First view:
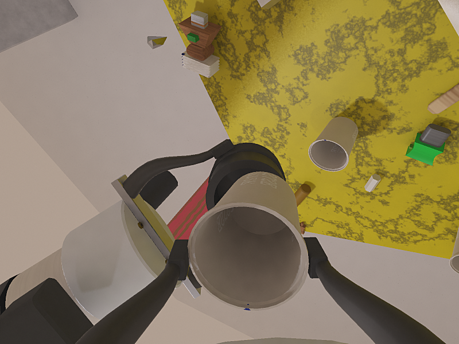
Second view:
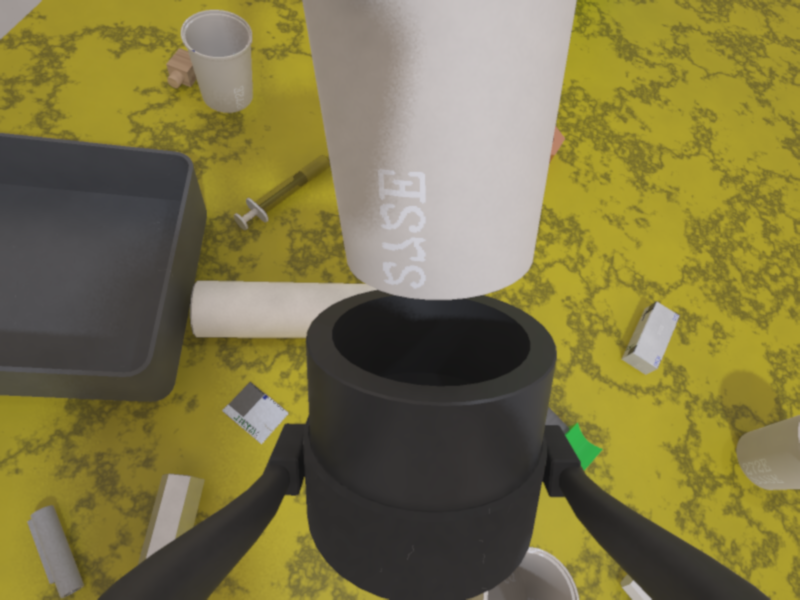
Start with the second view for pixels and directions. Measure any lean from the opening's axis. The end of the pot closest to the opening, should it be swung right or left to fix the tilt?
It should be swung left.
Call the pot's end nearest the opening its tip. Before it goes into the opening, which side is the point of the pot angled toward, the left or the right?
It's angled toward the right.
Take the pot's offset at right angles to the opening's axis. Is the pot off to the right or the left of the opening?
It's off to the right.
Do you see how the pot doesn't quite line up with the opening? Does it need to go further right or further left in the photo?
It needs to go further left.
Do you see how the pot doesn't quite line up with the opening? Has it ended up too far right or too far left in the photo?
It's ended up too far right.
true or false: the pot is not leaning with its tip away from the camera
false
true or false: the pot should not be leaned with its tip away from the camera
true
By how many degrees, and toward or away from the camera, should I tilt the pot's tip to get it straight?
8.2 degrees, toward the camera.
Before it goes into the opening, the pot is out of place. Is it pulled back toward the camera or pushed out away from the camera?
Pushed out
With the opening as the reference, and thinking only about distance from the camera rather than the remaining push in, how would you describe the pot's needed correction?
Closer to the camera
